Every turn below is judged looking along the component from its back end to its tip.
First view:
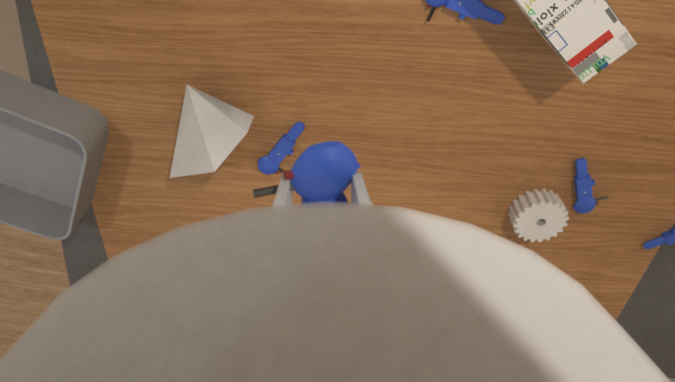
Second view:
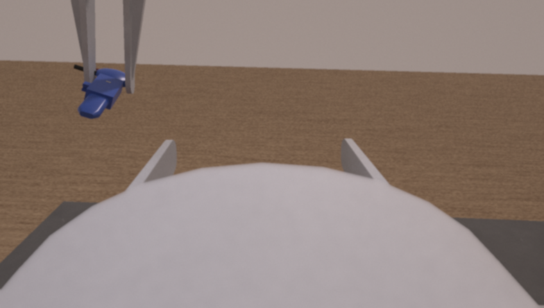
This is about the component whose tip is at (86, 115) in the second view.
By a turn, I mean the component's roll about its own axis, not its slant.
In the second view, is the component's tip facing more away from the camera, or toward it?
Toward
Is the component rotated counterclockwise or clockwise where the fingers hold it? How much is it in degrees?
17° counterclockwise
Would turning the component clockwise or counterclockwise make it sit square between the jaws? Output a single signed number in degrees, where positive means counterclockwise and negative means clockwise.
-17
